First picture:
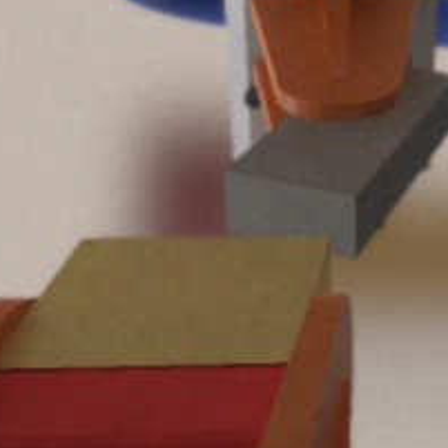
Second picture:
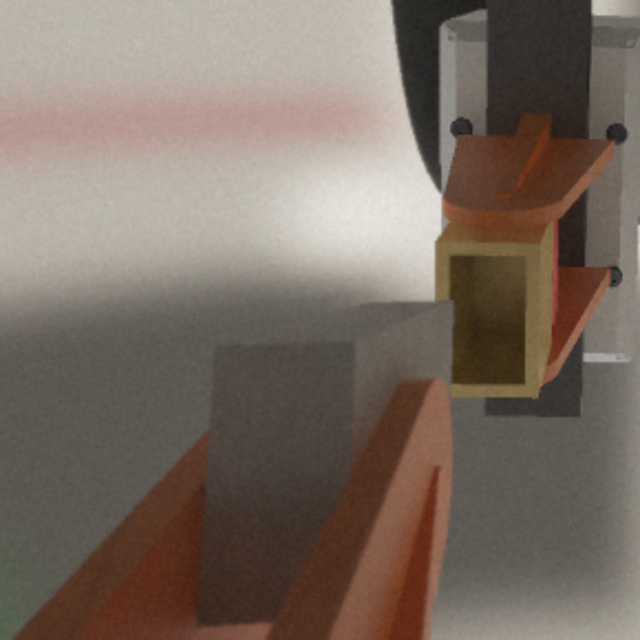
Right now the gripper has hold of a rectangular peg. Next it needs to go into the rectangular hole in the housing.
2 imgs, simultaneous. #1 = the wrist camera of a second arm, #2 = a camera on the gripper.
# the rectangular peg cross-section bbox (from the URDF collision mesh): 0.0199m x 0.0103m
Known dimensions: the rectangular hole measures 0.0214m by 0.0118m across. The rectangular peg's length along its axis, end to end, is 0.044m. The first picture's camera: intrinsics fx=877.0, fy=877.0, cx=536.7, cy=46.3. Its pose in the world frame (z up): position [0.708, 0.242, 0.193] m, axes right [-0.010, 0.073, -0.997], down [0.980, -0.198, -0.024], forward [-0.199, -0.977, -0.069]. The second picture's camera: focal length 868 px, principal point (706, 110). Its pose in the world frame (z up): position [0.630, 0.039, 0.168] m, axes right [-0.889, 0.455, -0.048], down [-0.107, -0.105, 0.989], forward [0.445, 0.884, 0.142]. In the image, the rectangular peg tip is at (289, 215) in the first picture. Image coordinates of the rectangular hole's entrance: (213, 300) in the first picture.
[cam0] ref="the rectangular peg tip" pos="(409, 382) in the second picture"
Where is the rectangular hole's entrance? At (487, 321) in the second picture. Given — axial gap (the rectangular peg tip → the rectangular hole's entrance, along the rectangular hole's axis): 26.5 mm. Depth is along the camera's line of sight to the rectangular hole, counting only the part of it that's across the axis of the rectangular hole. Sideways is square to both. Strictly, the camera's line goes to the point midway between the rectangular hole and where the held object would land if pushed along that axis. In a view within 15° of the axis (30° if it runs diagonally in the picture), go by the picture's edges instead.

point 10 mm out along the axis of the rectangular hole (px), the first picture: (234, 250)
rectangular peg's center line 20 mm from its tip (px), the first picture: (350, 150)
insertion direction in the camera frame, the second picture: [-0.06, -0.18, 0.98]
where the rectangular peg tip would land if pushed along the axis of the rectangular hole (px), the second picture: (455, 299)
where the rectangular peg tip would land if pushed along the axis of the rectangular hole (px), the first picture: (247, 336)

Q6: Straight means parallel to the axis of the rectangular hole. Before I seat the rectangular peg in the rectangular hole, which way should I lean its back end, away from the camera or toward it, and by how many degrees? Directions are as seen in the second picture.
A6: Away from the camera, by 18 degrees.

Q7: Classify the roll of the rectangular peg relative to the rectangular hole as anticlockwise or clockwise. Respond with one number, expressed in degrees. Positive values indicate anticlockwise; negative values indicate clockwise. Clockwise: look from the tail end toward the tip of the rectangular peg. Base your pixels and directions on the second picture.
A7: 2

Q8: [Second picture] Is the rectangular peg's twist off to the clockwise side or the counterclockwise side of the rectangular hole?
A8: counterclockwise

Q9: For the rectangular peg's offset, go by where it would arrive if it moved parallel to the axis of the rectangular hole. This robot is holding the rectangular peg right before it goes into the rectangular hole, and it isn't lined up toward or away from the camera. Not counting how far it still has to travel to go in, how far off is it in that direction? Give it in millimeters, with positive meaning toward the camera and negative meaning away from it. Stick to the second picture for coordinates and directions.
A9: +1.1 mm

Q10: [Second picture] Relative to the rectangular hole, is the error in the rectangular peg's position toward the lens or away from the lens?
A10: Toward the lens

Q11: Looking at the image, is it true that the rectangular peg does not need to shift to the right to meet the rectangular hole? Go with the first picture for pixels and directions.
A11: Yes

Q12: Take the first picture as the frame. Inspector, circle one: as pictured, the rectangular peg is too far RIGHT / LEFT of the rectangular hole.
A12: Right
